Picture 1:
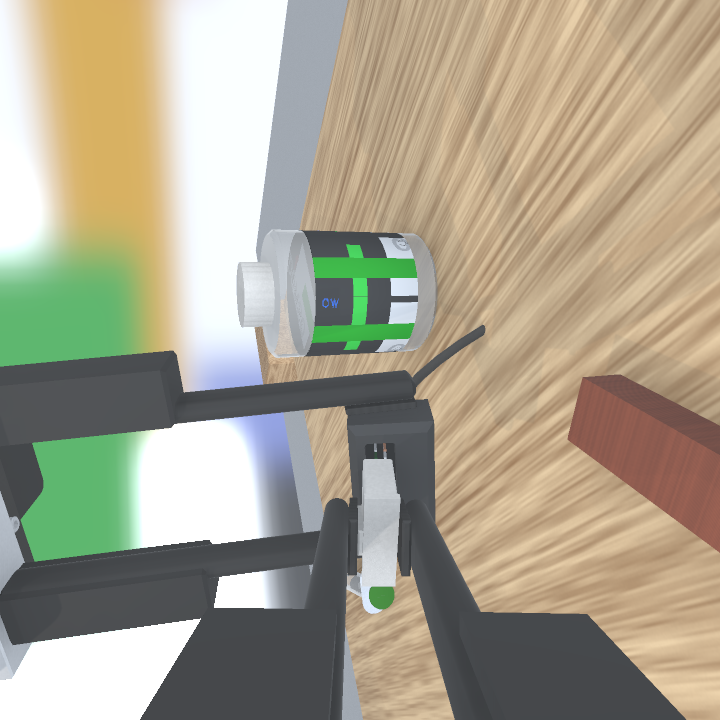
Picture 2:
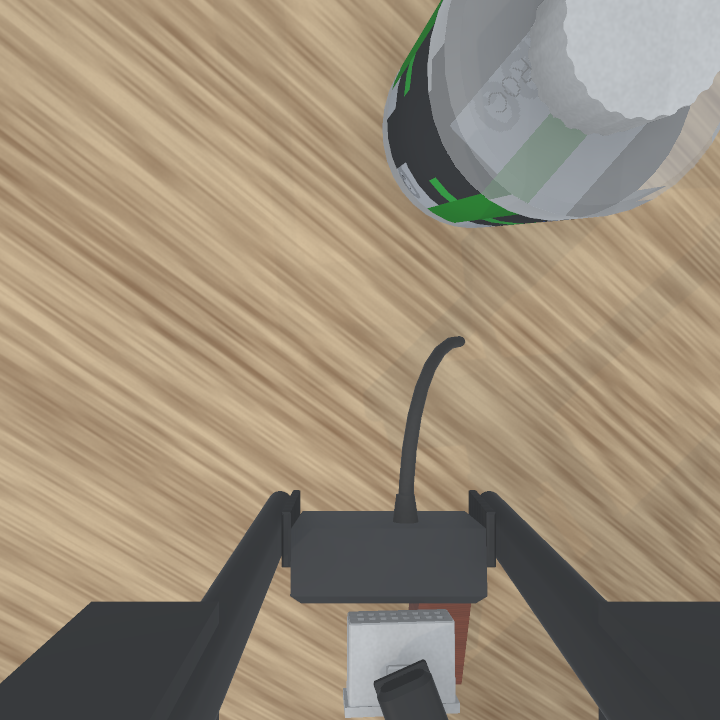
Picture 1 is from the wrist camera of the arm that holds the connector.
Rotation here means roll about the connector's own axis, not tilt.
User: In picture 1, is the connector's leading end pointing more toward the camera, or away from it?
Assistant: away

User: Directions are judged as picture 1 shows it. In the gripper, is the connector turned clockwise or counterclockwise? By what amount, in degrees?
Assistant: 0.0 deg

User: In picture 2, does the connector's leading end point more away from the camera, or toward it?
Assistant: toward
